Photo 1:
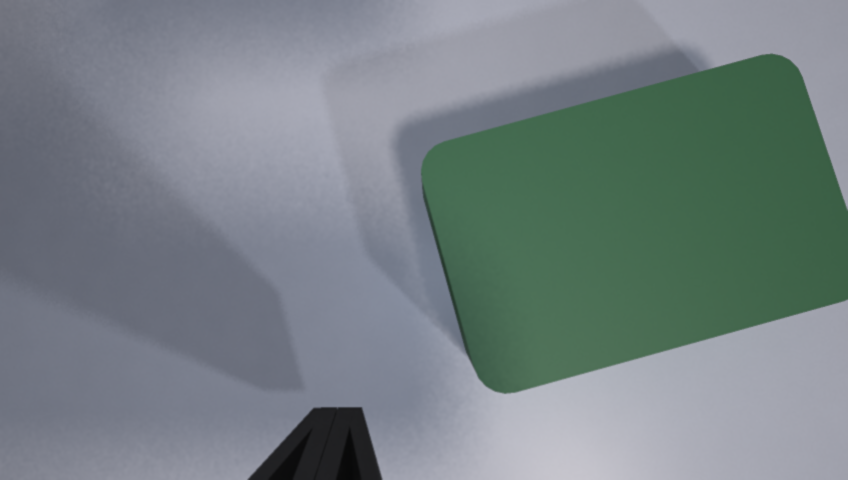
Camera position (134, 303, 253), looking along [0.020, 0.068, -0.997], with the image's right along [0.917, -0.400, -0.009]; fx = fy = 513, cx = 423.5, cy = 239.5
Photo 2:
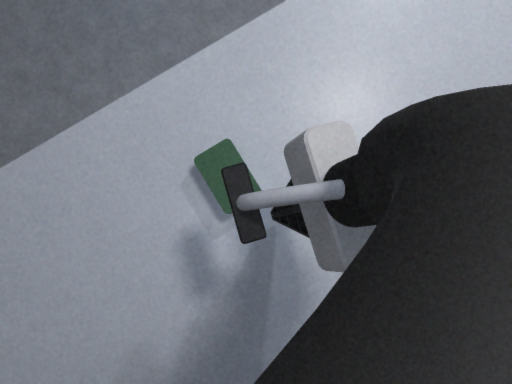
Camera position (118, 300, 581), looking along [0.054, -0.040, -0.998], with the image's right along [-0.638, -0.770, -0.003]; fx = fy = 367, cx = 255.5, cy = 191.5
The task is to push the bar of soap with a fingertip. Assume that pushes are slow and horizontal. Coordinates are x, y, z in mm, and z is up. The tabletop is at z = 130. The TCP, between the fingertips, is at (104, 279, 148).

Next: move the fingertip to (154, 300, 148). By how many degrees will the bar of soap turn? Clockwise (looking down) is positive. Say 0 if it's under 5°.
11

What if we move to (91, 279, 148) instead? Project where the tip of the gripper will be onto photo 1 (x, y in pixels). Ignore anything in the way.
(279, 473)

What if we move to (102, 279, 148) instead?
(330, 450)
